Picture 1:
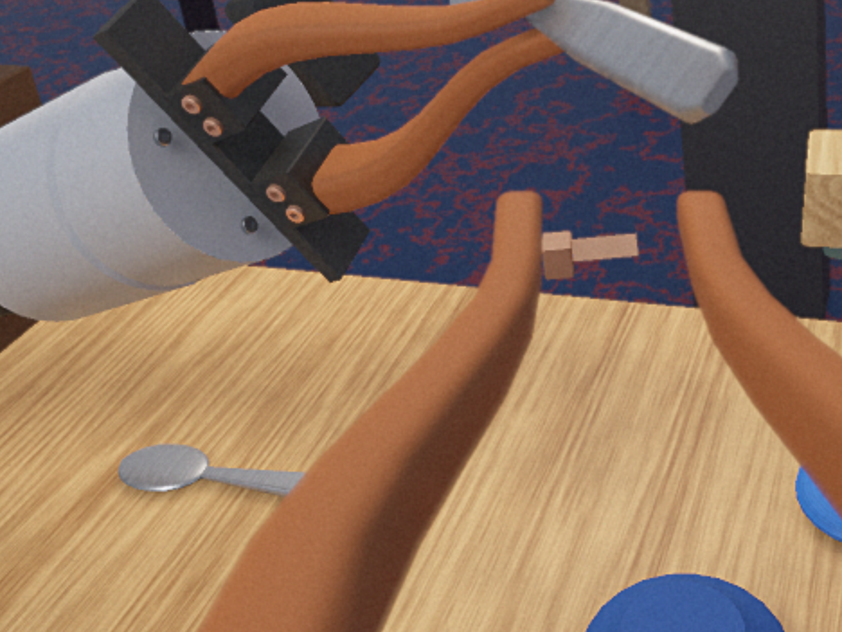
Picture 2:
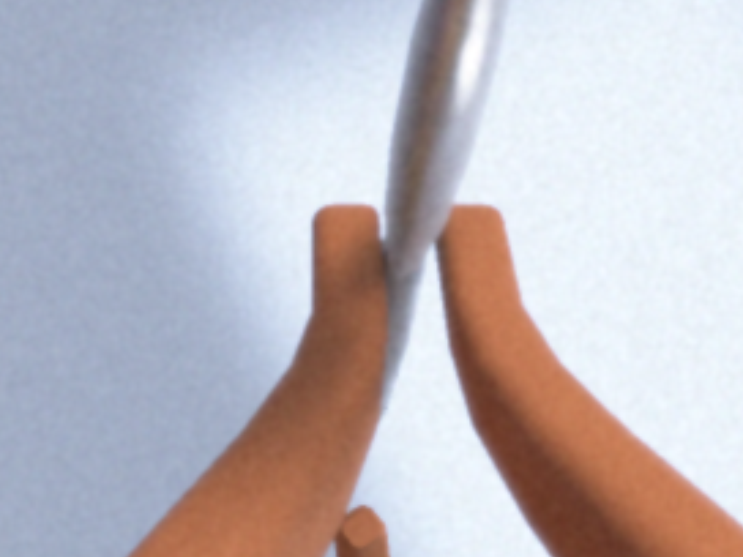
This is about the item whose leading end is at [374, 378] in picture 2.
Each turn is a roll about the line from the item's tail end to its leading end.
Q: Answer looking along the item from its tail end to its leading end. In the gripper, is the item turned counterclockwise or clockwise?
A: clockwise

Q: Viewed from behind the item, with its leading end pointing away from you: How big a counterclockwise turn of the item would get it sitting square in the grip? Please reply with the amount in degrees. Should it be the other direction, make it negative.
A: 14

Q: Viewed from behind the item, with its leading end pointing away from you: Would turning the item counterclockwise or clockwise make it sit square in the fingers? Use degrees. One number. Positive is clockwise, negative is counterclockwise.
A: -14

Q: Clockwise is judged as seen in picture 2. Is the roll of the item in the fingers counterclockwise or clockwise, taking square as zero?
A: clockwise
